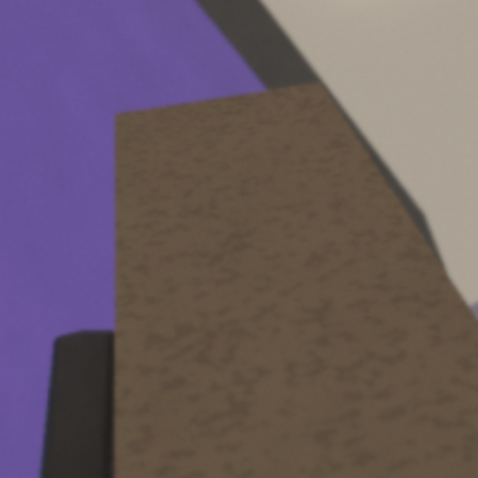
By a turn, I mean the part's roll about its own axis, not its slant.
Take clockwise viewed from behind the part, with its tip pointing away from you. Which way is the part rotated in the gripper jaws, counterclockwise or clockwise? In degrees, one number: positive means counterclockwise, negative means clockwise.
+7.2
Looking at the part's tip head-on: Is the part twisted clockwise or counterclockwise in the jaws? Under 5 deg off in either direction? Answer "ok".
clockwise
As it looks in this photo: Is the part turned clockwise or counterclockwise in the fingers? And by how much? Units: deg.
counterclockwise, 7.2 deg
